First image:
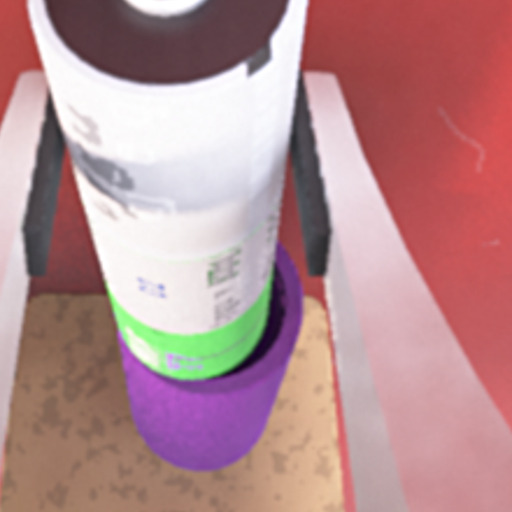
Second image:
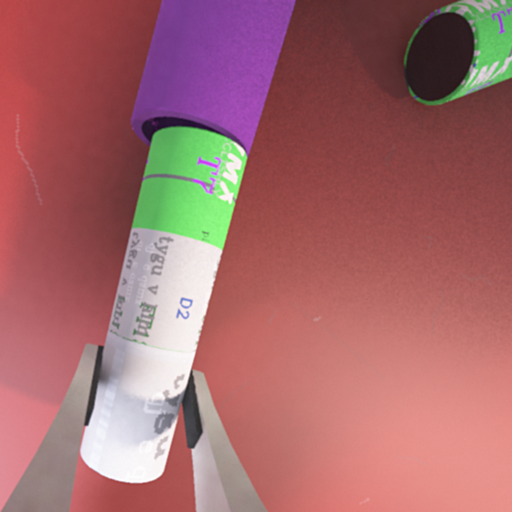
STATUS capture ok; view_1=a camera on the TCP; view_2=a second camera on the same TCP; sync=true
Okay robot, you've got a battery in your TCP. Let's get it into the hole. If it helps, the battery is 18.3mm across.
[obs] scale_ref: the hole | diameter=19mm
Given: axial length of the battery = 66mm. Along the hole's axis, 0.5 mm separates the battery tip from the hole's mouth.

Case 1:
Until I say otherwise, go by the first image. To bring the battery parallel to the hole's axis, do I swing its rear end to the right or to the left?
right

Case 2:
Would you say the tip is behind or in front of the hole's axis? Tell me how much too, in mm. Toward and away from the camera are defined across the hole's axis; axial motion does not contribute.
in front, 1 mm

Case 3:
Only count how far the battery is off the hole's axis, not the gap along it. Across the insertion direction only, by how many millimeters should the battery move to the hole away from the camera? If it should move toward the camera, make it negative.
+1 mm
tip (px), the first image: (191, 300)
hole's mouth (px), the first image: (209, 297)
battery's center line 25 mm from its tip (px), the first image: (185, 219)
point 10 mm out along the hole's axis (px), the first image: (212, 269)
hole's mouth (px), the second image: (188, 142)
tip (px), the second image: (199, 147)
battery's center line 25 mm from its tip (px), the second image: (167, 276)
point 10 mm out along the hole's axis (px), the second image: (173, 194)
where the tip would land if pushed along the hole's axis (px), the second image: (200, 145)
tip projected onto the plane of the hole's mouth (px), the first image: (191, 302)

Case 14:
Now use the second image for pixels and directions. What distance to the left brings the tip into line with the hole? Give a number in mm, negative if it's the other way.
2

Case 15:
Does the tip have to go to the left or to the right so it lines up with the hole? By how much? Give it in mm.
left, 2 mm

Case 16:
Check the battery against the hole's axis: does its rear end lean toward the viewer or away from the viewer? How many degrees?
away, 1 degree
